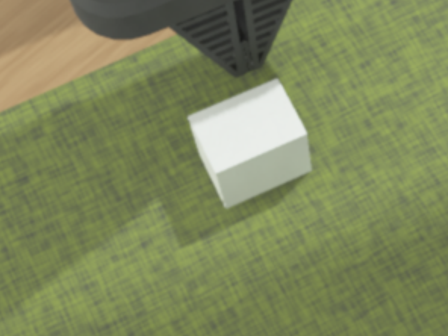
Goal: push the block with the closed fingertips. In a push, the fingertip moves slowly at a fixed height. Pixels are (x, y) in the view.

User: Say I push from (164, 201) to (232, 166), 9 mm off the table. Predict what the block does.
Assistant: It slides along with almost no turn.
